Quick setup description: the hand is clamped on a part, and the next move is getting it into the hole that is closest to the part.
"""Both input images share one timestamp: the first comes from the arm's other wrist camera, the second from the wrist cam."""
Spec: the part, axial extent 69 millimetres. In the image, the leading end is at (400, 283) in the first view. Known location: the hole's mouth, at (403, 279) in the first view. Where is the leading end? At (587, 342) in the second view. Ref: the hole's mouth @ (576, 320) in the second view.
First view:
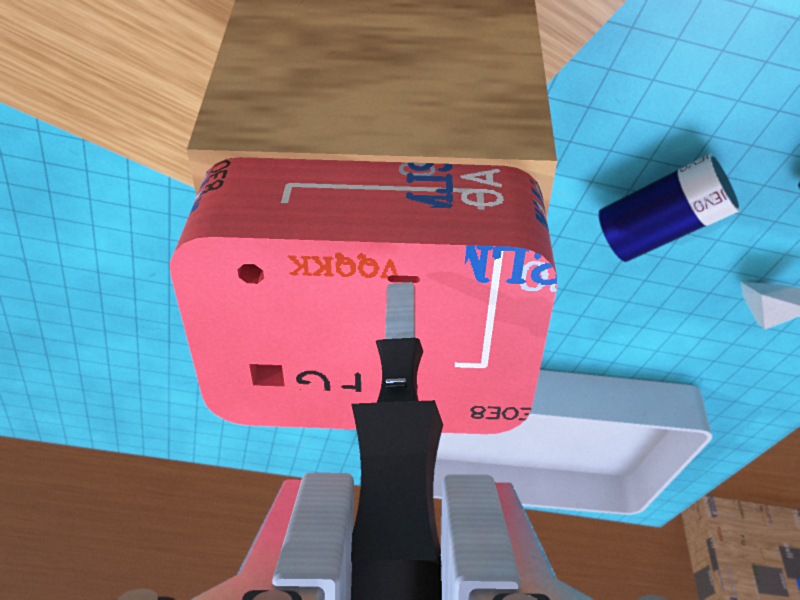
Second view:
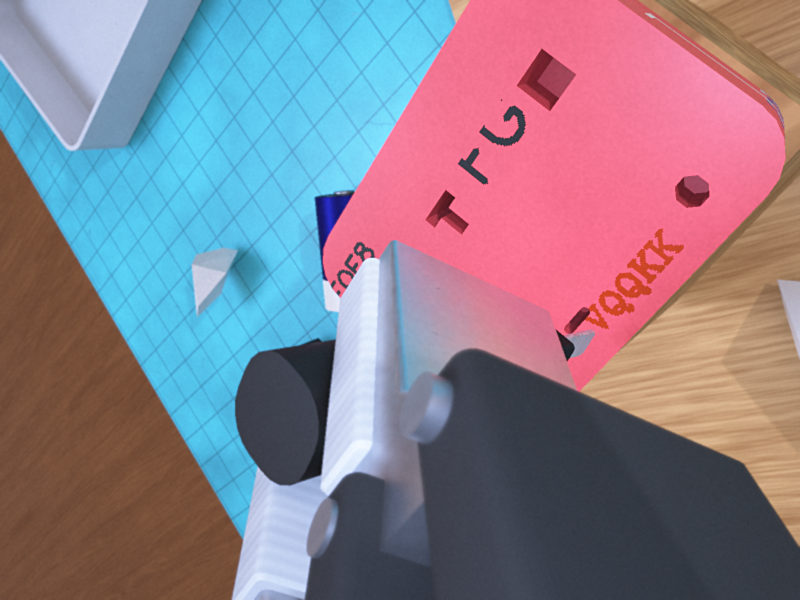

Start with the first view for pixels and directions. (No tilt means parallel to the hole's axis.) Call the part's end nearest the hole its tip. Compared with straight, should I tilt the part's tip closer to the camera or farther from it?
Farther from the camera.
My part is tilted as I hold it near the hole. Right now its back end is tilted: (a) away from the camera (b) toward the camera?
a
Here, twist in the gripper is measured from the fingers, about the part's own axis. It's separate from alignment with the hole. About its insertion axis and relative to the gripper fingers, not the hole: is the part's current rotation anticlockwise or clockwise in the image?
anticlockwise
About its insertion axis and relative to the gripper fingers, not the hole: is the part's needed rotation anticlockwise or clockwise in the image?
clockwise
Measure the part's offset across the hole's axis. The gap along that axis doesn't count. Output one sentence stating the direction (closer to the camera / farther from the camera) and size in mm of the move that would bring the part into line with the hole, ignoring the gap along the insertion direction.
Move it 3.6 mm farther from the camera.
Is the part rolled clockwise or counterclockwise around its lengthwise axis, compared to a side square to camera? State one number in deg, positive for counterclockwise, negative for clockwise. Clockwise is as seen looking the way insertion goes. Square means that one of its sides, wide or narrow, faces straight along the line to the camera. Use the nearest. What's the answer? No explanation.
+9
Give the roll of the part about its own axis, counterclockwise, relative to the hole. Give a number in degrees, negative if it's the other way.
+9
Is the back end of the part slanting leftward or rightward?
It slants rightward.
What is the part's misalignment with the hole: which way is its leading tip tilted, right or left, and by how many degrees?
Left, 2 degrees
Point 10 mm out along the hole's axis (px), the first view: (402, 314)
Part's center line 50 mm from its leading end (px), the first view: (397, 560)
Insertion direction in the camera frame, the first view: [0.04, -0.68, 0.73]
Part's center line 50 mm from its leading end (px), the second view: (392, 389)
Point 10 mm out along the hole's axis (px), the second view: (563, 339)
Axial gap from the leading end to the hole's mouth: 5.5 mm
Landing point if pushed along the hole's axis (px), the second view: (594, 331)
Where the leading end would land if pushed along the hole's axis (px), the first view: (401, 265)
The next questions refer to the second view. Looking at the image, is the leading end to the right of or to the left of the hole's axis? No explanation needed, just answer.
Right
